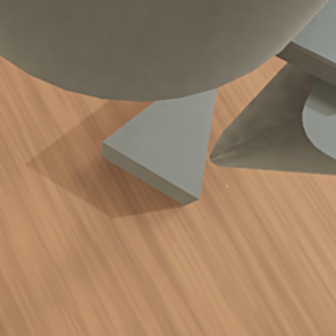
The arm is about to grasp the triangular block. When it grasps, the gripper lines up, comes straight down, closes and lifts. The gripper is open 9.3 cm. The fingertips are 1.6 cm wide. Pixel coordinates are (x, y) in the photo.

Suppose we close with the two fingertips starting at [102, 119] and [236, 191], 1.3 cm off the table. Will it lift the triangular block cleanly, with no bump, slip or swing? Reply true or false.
true
